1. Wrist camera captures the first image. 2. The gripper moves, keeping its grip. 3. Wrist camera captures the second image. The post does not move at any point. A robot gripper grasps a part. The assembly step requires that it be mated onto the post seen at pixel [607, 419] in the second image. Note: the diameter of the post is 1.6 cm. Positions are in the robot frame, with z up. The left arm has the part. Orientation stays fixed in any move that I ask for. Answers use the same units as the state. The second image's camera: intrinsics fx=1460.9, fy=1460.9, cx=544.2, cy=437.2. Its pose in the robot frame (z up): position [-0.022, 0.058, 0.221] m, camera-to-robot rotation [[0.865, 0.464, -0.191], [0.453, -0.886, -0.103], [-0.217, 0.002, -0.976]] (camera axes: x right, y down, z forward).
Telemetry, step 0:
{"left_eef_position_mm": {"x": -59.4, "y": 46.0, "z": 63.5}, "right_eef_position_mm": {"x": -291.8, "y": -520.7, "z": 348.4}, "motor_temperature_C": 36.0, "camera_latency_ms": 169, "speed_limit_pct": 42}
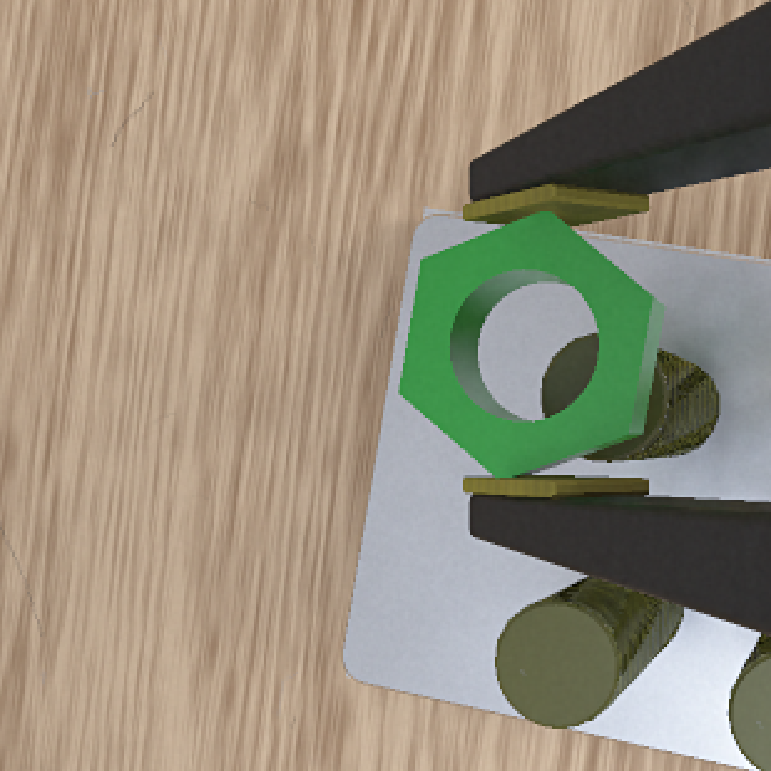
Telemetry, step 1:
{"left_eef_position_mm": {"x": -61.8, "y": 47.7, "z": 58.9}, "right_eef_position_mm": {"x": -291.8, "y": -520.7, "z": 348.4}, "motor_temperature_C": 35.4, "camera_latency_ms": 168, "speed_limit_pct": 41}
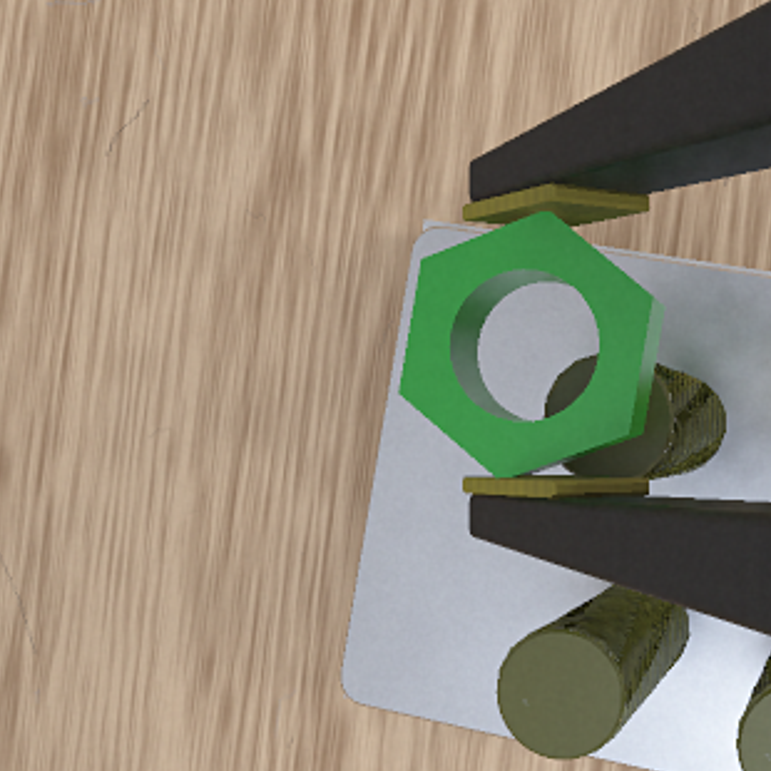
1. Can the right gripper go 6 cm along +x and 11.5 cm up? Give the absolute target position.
{"x": -231.8, "y": -520.7, "z": 463.4}
